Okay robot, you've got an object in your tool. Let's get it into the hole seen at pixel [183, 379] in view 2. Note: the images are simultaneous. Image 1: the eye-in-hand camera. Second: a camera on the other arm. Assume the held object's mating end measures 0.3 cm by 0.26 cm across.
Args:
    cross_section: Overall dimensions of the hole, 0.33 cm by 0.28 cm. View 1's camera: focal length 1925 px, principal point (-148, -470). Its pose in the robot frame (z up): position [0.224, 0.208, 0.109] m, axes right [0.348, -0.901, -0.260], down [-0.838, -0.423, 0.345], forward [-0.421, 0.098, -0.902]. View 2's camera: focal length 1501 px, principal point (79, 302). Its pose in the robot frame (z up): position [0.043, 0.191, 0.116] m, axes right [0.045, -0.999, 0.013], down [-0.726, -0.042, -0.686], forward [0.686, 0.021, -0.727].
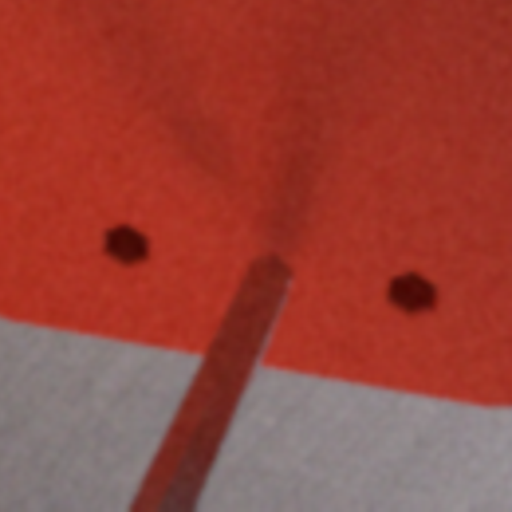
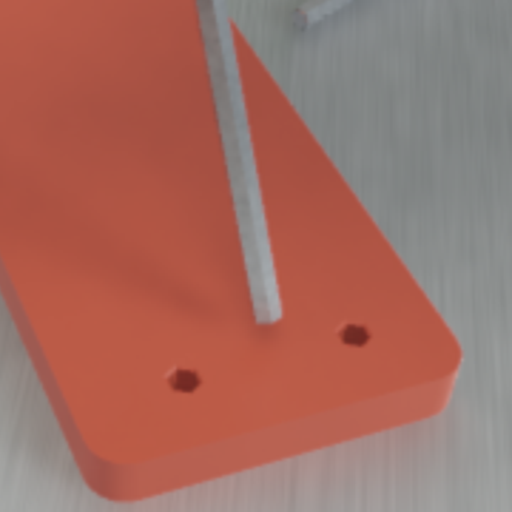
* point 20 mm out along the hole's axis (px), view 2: (198, 228)
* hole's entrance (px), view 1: (125, 246)
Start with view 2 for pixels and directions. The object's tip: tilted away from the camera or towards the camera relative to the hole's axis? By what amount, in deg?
towards, 19.0 deg
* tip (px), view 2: (267, 318)
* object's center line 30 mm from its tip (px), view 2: (213, 21)
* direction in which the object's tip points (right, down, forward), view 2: [0.21, 0.88, 0.42]
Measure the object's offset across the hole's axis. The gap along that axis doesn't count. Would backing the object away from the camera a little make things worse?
Yes
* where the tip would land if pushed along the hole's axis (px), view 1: (274, 243)
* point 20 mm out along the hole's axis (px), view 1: (78, 485)
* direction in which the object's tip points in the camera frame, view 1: [0.33, 0.08, 0.94]
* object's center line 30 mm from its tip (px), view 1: (190, 453)
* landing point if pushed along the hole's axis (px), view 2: (264, 339)
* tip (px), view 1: (271, 275)
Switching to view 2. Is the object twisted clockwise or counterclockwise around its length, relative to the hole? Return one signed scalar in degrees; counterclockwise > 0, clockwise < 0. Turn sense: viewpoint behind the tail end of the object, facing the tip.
-7.0
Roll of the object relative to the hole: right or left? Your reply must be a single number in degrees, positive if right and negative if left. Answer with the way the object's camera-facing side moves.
-7.0
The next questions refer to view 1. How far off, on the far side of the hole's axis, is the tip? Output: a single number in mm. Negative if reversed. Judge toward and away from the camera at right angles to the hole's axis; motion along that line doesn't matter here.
-2.8
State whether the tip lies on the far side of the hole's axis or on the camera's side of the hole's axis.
camera's side
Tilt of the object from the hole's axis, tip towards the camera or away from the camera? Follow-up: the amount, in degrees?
away, 23.8 deg
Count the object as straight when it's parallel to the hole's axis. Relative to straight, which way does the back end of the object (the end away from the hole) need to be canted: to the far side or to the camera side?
Far side
